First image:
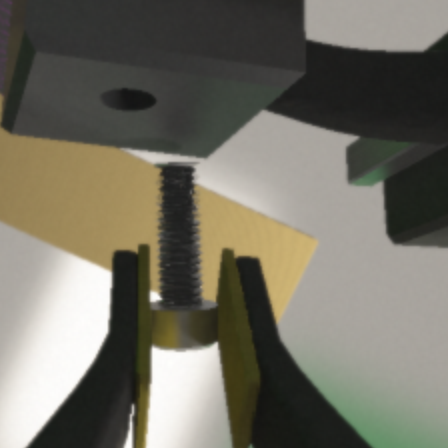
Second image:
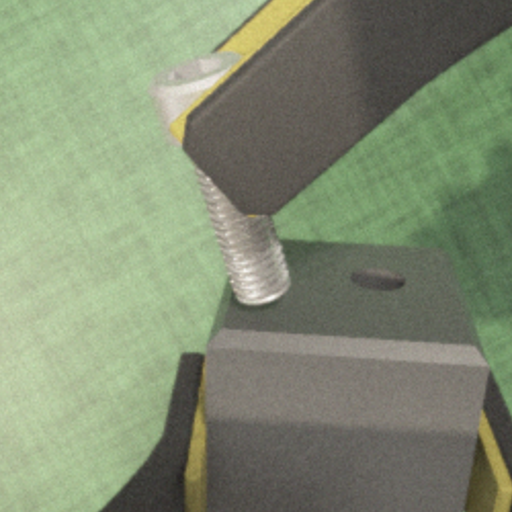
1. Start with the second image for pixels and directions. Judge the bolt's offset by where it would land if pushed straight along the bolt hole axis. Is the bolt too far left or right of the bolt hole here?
left

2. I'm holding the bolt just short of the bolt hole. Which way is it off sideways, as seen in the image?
Left.

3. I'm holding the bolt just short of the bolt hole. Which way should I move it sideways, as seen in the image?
Right.

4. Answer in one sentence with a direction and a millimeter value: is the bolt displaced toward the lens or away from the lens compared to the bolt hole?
It is displaced 9.8 mm toward the lens.

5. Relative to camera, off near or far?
Near

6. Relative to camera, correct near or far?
Far

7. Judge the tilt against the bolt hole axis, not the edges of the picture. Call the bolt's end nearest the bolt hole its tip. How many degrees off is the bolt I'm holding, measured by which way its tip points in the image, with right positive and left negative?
16°

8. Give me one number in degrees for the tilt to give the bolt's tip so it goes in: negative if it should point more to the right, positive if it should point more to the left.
+16°

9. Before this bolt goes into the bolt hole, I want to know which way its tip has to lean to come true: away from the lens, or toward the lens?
Toward the lens

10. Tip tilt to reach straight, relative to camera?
9° toward the camera.

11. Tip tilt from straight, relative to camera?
9° away from the camera.
